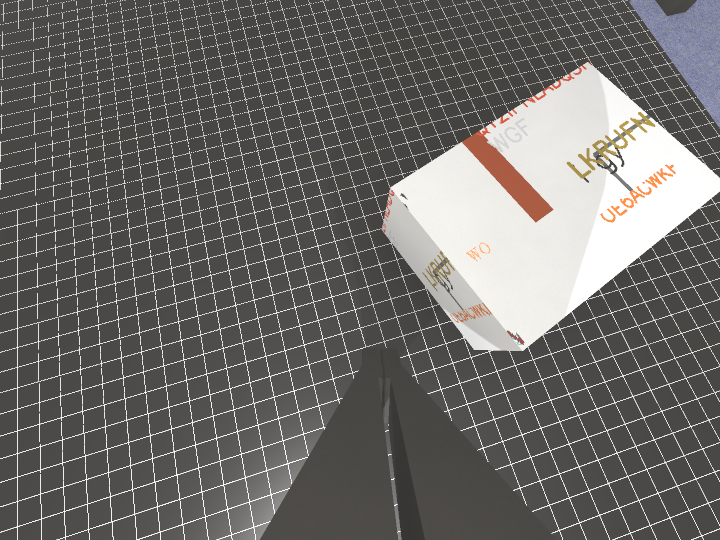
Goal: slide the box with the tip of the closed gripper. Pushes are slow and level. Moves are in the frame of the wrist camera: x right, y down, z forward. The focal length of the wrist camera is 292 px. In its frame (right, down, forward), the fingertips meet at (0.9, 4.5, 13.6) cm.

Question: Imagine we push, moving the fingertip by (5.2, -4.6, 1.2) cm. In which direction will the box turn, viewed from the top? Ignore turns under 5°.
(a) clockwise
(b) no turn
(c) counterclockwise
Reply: b

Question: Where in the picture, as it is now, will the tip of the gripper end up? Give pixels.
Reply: (480, 267)
